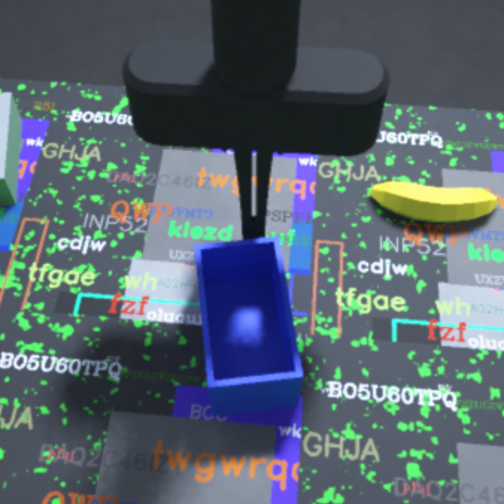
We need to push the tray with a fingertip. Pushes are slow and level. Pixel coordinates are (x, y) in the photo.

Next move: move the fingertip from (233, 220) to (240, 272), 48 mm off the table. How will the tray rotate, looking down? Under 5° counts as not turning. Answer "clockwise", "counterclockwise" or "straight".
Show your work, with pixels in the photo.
In the photo, it goes mostly down.
The center of mass is at (245, 328). Projected to the push's height, it's at (245, 310).
The push's line passes through the center of mass.
Pushing down, through the center of mass, slides it with almost no turn.
Answer: straight
